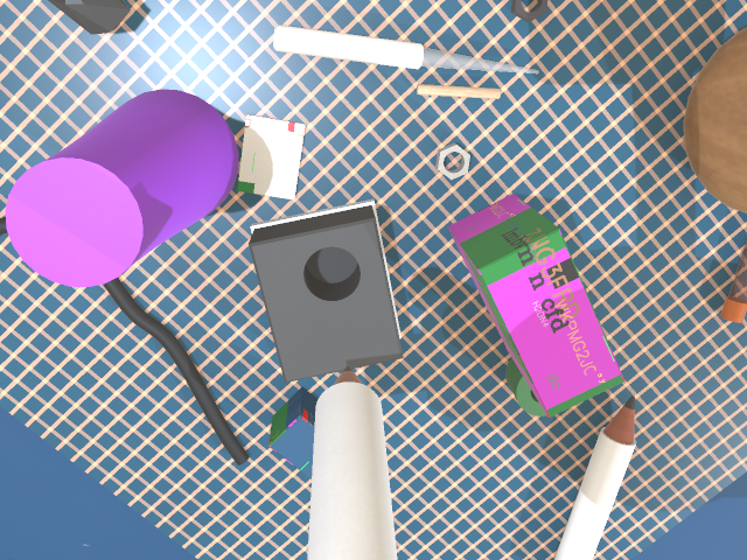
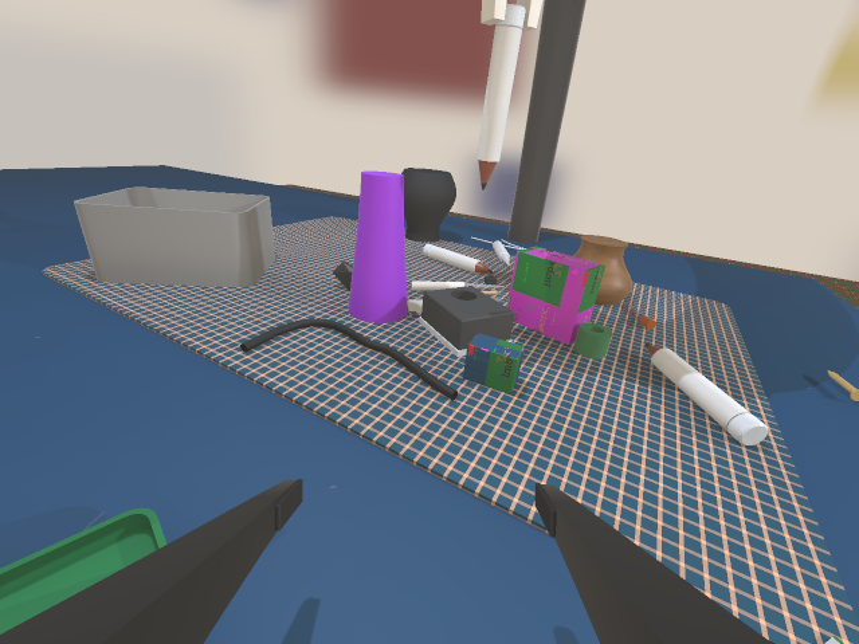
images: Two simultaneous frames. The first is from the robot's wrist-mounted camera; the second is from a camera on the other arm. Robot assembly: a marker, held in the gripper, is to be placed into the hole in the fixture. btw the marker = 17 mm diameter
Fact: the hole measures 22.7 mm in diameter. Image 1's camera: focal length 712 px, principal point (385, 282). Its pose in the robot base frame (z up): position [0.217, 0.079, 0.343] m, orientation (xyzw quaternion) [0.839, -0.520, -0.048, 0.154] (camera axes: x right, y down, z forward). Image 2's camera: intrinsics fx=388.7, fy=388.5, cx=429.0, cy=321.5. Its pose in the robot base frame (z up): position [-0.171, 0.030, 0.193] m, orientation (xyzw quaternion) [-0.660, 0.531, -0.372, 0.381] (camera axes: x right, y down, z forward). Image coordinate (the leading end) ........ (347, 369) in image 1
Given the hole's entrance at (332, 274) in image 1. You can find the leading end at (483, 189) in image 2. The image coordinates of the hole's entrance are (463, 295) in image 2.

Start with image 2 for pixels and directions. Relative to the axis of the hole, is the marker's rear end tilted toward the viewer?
Yes

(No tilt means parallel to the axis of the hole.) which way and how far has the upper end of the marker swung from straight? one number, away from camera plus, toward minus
-5°

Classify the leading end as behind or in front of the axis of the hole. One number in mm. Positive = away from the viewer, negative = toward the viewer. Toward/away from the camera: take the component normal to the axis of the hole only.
1

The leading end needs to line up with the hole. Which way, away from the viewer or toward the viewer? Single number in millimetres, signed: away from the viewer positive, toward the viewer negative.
-1

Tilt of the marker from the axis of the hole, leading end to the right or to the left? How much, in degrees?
Left, 1°

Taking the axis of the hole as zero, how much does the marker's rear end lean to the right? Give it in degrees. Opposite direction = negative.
1

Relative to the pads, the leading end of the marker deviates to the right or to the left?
Right
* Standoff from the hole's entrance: 87 mm
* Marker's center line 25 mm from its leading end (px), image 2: (488, 154)
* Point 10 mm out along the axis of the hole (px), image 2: (465, 284)
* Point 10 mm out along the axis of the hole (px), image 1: (332, 282)
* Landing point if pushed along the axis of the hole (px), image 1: (341, 276)
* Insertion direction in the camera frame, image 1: [-0.08, -0.31, 0.95]

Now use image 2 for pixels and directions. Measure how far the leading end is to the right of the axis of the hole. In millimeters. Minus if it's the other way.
4
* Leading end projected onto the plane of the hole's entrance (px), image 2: (468, 295)

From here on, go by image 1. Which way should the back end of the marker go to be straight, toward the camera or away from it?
Toward the camera, by 5°.

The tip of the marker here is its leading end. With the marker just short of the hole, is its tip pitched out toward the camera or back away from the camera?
Out toward the camera

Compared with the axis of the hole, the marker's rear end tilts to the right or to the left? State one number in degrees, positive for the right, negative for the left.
-1

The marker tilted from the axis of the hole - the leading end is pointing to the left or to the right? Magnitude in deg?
Right, 1°
